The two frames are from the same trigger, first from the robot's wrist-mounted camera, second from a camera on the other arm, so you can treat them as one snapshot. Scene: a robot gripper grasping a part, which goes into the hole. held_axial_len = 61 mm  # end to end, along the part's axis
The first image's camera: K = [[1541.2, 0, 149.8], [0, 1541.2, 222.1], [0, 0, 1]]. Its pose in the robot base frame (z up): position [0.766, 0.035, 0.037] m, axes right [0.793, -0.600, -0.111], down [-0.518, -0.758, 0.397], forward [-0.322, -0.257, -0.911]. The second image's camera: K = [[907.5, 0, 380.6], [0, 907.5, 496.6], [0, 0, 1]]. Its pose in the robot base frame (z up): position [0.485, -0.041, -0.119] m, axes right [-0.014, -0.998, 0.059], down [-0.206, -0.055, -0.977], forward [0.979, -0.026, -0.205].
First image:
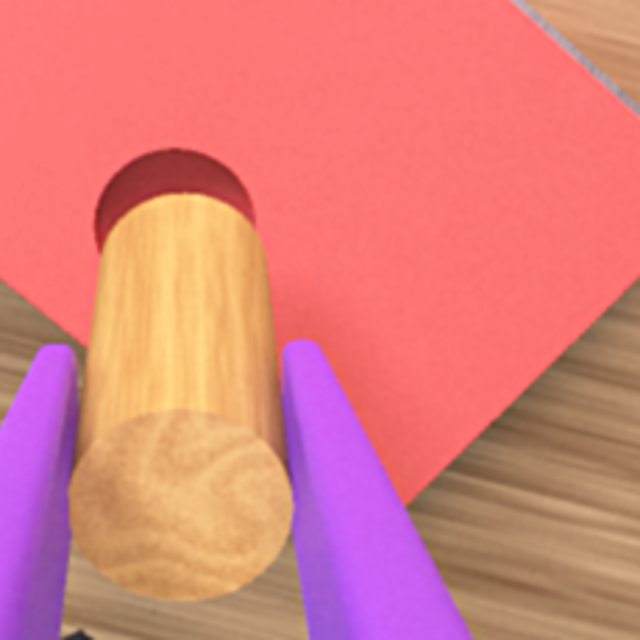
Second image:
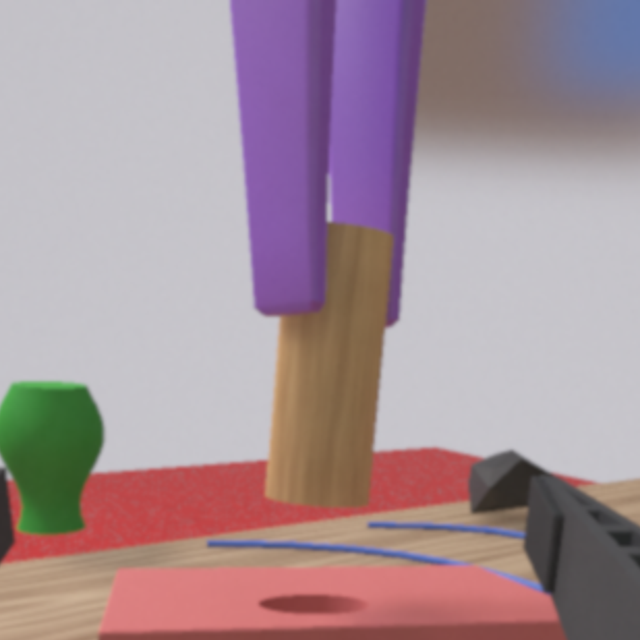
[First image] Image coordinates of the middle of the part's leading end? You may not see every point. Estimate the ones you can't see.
[183, 272]
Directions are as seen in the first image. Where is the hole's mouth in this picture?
[174, 226]
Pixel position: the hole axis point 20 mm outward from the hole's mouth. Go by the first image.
[174, 266]
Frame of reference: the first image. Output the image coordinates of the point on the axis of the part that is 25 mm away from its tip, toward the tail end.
[182, 352]
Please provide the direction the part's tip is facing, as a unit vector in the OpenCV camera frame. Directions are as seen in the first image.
[0.03, -0.38, 0.92]
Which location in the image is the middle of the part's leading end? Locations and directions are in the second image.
[317, 499]
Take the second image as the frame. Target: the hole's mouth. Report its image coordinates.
[314, 603]
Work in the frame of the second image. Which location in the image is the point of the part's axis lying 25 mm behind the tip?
[326, 392]
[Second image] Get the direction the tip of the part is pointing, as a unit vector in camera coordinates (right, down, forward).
[-0.09, 0.99, 0.13]
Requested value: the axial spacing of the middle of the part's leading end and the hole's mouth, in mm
24.6
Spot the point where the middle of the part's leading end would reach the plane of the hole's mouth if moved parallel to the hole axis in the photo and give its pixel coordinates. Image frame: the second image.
[315, 602]
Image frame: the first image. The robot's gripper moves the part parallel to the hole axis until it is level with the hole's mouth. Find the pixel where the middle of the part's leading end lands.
[183, 222]
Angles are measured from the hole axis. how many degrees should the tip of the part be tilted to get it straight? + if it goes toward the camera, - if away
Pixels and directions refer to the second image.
+4°
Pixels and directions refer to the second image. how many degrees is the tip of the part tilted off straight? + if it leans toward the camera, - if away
-4°
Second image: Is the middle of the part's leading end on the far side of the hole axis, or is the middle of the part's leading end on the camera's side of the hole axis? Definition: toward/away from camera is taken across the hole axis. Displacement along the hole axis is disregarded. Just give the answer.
Far side
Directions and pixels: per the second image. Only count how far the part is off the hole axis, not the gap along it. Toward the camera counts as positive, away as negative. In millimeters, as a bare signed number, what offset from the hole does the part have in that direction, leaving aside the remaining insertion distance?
-1.5
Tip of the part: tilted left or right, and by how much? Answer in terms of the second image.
Left by 4°
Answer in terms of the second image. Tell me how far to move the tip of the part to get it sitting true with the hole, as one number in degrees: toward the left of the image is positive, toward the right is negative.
-4°
